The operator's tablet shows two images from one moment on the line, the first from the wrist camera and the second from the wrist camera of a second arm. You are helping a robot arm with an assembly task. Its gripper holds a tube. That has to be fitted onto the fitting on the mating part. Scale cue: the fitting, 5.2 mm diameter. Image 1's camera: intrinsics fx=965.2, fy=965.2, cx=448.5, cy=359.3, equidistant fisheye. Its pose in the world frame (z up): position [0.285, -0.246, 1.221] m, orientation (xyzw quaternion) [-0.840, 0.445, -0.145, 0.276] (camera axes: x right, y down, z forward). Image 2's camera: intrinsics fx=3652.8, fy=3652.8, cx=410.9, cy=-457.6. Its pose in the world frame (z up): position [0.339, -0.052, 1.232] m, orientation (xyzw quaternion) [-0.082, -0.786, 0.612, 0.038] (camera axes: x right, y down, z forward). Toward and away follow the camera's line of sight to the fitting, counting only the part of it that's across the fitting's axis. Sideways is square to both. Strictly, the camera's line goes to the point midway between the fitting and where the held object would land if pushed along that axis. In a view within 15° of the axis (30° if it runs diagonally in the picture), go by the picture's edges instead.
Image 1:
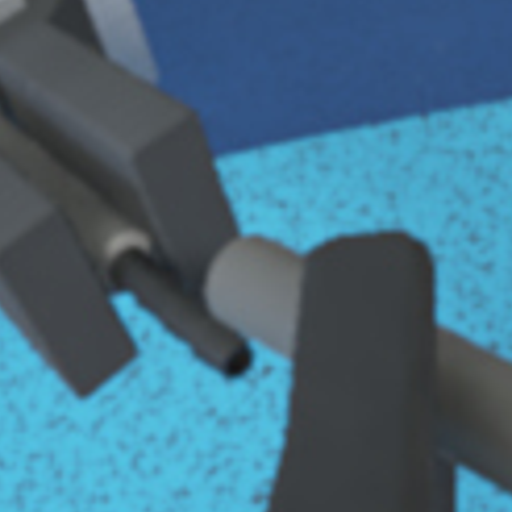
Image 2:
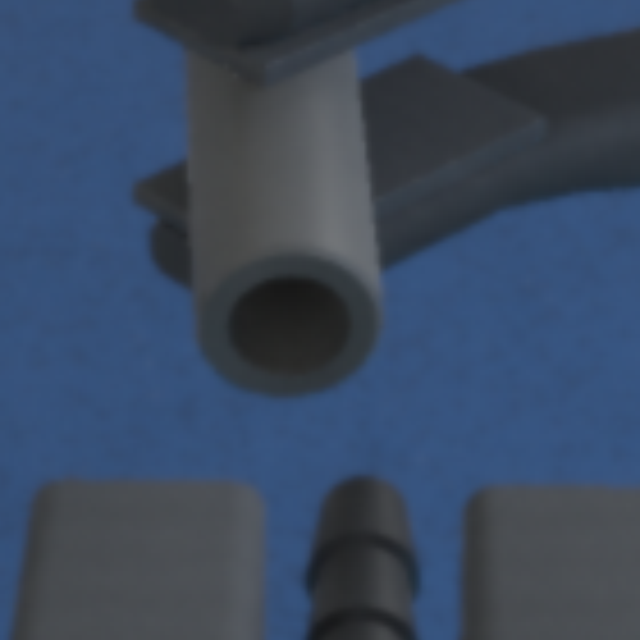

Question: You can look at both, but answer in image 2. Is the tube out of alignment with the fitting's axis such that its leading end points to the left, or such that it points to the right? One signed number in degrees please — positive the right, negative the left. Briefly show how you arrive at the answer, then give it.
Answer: Leading end at [289, 326]
10 mm back along its center line: [279, 194]
If it were straight, that would be at [295, 209]
The difference has a component of 16.0 px to the left
At about 21.24 px/mm, that's 16.0 / 21.24 = 0.8 mm
Its rear end leans asin(0.8 / 10) = 5° that way, so its leading end points to the right
Answer: 5
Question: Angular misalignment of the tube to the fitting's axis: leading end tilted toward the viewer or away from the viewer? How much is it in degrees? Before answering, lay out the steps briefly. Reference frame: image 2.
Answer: Leading end at [289, 326]
10 mm back along its center line: [279, 194]
If it were straight, that would be at [295, 209]
The difference has a component of 15.0 px toward the viewer
At about 18.54 px/mm, that's 15.0 / 18.54 = 0.8 mm
Its rear end leans asin(0.8 / 10) = 5° that way, so its leading end points away from the viewer
Answer: Away, 5 degrees
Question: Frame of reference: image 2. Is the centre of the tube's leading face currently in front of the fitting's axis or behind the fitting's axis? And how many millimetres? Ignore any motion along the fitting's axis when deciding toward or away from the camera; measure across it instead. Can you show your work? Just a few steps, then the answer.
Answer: Image 2: leading end at [289, 326], fitting at [363, 512]
Image 1: leading end at [243, 277], fitting at [239, 363]
Let g be the gap along the axis, d the offset away from image 2's camera, and s the offset to the right in image 2
s ≈ -3.6 mm
In image 2 it looks 8.0 mm out along the axis: 0.58 g - 0.81 d - 0.01 s = 8.0
In image 1 it looks -4.7 mm out along the axis: 0.77 g + 0.62 d - 0.17 s = -4.7
Solving: g = 0.6 mm, d = -9.4 mm
Answer: In front, 9.4 mm
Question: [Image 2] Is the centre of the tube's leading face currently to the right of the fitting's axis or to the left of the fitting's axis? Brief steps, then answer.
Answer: Leading end at [289, 326], fitting at [363, 512]
Gap along the axis ≈ 0.6 mm
Pushed straight on, it lands at [288, 333]
Its miss has a component of 80.5 px to the left
Scale that way ≈ 22.28 px/mm
Offset = 80.5 / 22.28 = 3.6 mm
Answer: Left
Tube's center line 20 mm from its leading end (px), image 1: [406, 368]
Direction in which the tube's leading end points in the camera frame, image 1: [-0.75, -0.40, 0.53]
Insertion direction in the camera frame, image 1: [-0.71, -0.50, 0.50]
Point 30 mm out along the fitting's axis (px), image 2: [368, 173]
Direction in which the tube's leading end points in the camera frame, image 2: [0.08, 0.43, -0.90]
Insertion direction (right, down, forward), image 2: [0.00, 0.35, -0.94]
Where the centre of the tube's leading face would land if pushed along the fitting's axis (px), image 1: [239, 274]
